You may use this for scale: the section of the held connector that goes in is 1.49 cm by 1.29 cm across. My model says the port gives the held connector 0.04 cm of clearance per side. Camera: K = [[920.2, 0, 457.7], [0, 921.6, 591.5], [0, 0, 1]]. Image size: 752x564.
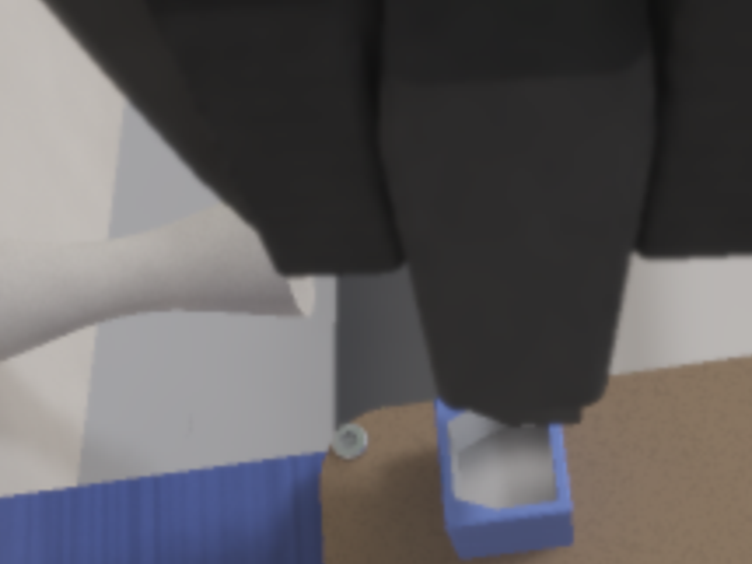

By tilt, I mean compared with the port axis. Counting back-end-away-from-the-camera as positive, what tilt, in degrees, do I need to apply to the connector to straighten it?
2 degrees
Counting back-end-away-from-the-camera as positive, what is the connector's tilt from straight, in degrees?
-2 degrees
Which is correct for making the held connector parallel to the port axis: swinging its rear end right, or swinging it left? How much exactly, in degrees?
left, 3°
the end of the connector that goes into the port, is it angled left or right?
left
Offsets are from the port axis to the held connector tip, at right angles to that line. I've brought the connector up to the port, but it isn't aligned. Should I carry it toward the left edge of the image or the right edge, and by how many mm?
The left edge, 4.2 mm
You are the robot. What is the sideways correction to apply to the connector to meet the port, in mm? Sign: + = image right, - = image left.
-4.2 mm
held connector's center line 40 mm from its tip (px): (515, 104)
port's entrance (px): (500, 452)
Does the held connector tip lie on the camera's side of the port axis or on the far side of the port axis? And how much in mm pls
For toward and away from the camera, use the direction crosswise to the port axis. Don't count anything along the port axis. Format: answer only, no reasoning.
far side, 1.3 mm
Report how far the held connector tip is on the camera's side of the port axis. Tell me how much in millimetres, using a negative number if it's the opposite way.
-1.3
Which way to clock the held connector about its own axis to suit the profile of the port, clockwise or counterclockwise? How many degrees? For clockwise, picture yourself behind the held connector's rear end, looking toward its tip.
counterclockwise, 5°
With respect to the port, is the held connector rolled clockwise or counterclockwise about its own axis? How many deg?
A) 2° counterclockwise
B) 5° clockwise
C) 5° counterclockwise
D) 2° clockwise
B
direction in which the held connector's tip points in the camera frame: [0.08, 0.22, 0.97]
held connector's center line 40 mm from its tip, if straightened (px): (485, 94)
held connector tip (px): (520, 364)
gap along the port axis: 20.5 mm
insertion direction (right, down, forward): [0.13, 0.24, 0.96]
